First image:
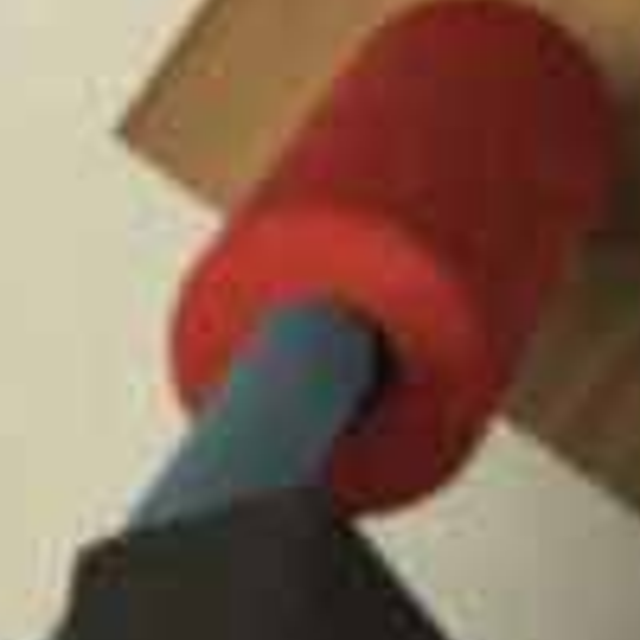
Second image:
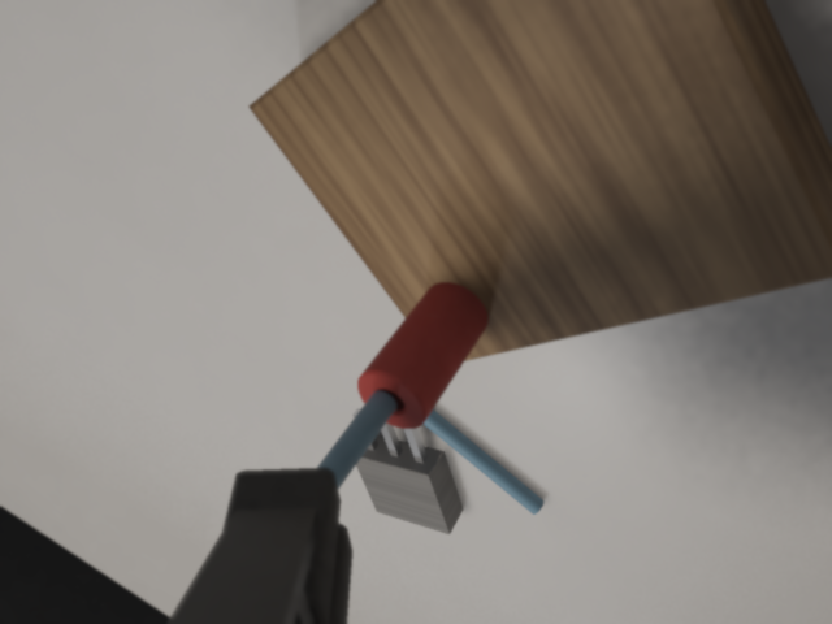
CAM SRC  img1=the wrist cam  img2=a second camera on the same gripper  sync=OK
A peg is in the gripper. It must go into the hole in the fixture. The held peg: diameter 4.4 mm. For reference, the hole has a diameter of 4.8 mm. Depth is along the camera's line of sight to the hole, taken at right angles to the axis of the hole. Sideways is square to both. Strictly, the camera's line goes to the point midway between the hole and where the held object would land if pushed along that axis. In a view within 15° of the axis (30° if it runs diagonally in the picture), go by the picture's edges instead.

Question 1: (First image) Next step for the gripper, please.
Move the peg 0.7 mm right and 0.6 mm away from the camera. Then guide it straight in.
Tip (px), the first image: (317, 349)
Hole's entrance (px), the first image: (327, 369)
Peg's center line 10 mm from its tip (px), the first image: (235, 478)
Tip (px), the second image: (384, 401)
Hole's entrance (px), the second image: (389, 402)
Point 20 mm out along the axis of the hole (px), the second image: (319, 500)
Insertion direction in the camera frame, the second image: [0.47, -0.60, 0.64]
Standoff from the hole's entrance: 0.2 mm
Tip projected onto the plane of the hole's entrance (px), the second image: (384, 400)
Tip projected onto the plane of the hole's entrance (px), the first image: (318, 347)

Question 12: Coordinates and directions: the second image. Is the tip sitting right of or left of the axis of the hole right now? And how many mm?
0.8 mm left

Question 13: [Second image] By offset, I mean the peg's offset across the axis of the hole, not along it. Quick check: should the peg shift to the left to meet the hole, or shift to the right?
It should shift to the right.
